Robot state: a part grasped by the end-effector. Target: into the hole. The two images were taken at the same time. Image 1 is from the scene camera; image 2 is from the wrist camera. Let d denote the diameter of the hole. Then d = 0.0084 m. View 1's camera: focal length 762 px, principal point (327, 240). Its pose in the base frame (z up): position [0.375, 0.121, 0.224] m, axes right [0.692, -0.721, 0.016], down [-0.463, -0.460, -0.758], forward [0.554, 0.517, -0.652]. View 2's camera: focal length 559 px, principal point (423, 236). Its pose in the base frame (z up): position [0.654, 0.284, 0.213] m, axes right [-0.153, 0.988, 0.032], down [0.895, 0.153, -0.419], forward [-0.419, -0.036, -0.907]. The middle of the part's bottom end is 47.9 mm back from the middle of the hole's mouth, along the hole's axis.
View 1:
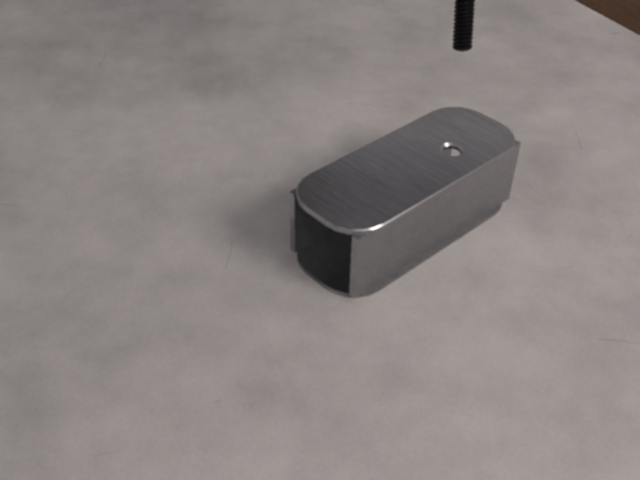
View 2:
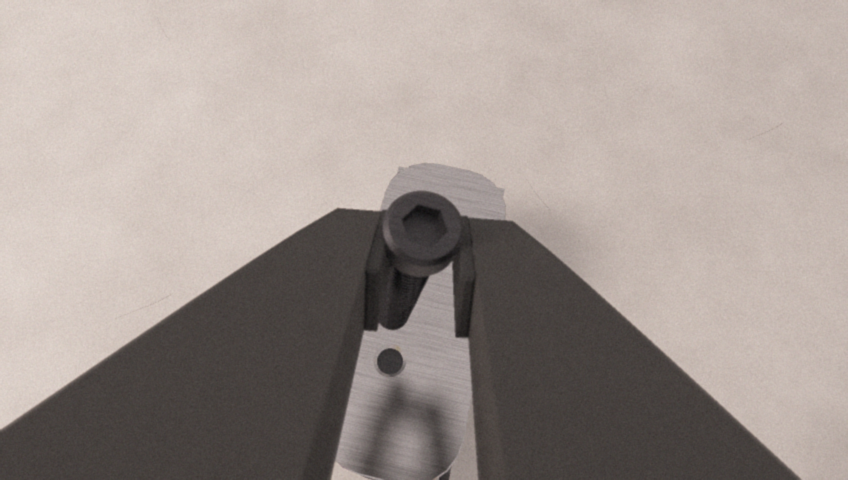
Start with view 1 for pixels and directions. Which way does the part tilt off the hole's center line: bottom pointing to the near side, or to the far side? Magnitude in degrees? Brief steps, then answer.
Bottom at (462, 48)
10 mm back along its center line: (463, 23)
If it were straight, that would be at (465, 24)
The difference has a component of 1.0 px to the far side
At about 1.1 px/mm, that's 1.0 / 1.1 = 0.9 mm
Its top leans asin(0.9 / 10) = 5° that way, so its bottom points to the near side
Final answer: 5 degrees to the near side
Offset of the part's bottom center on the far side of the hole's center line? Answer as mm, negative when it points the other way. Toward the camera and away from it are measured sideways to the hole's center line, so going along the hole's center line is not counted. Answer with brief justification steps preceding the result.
View 1: bottom at (462, 48), hole at (451, 149)
View 2: bottom at (392, 314), hole at (389, 360)
Let g be the gap along the axis, d the offset away from view 1's camera, and s the offset to the right in view 1
s ≈ -1.7 mm
In view 1 it looks 40.2 mm out along the axis: 0.84 g + 0.55 d = 40.2
In view 2 it looks 10.5 mm out along the axis: 0.22 g - 0.94 d - 0.27 s = 10.5
Solving: g = 47.6 mm, d = 0.4 mm
Final answer: 0.4
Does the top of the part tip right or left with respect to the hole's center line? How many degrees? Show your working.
Bottom at (462, 48)
10 mm back along its center line: (463, 23)
If it were straight, that would be at (465, 24)
The difference has a component of 2.1 px left
At about 2.58 px/mm, that's 2.1 / 2.58 = 0.8 mm
Its top leans asin(0.8 / 10) = 5° that way, so its bottom points right
Final answer: 5 degrees left
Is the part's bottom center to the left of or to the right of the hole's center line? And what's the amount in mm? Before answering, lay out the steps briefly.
Bottom at (462, 48), hole at (451, 149)
Gap along the axis ≈ 47.9 mm
Pushed straight in, it lands at (447, 148)
Its miss has a component of 3.9 px left
Scale that way ≈ 2.3 px/mm
Offset = 3.9 / 2.3 = 1.7 mm
Final answer: 1.7 mm left
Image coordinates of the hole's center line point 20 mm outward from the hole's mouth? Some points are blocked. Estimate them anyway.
(457, 109)
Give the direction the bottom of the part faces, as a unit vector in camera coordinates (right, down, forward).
[0.05, 0.82, 0.57]
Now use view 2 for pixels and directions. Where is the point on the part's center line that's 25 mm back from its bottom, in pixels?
(403, 283)
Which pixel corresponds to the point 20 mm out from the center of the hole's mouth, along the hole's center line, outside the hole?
(388, 344)
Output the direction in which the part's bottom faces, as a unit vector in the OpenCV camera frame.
[-0.14, 0.37, 0.92]
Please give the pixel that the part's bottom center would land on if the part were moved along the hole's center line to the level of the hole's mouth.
(395, 359)
